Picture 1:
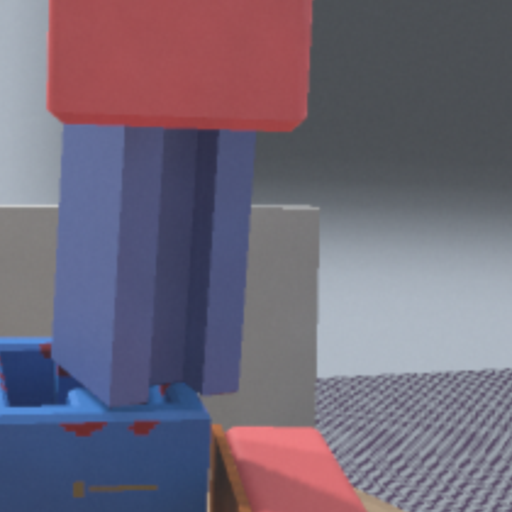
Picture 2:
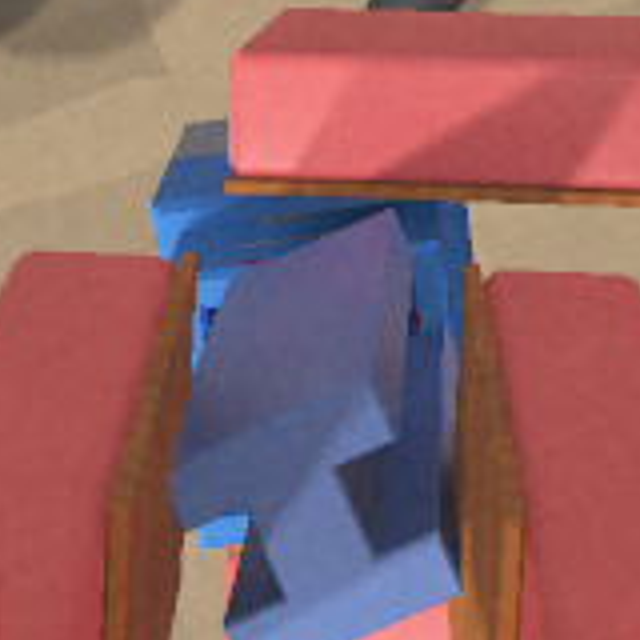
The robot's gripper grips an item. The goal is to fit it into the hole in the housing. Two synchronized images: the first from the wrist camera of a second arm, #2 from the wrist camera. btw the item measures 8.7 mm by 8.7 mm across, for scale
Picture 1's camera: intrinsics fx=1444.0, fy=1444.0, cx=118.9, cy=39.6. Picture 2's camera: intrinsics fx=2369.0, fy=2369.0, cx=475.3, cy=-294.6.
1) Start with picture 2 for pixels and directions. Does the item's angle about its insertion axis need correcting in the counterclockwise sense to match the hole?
No.

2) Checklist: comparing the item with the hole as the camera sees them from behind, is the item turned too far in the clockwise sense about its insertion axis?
No

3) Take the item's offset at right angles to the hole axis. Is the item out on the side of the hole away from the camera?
No

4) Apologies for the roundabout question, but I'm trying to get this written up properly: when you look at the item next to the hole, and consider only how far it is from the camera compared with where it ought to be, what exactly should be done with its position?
Move it farther from the camera

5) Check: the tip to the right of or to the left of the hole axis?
right

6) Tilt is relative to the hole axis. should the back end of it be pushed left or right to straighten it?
right

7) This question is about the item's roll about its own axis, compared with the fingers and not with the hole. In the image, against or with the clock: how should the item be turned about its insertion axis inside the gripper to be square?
with the clock

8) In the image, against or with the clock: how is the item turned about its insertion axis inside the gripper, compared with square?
against the clock

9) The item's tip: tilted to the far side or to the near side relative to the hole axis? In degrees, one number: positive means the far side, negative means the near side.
1
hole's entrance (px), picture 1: (82, 372)
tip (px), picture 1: (142, 376)
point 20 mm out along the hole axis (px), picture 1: (94, 58)
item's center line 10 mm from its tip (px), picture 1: (151, 219)
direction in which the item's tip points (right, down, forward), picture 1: [-0.06, 0.99, 0.11]
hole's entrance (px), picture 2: (320, 397)
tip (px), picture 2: (347, 323)
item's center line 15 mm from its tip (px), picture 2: (330, 417)
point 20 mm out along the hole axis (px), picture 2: (304, 551)
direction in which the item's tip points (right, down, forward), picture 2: [-0.01, -0.01, 1.00]
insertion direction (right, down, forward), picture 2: [-0.03, -0.02, 1.00]
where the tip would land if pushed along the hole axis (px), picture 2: (347, 321)
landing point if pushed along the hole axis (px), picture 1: (142, 381)

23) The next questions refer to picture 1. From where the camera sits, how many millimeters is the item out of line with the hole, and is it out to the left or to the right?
4 mm, to the right

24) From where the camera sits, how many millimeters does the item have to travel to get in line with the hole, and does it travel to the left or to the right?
4 mm, to the left

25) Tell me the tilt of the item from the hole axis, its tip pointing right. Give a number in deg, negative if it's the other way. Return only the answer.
-1
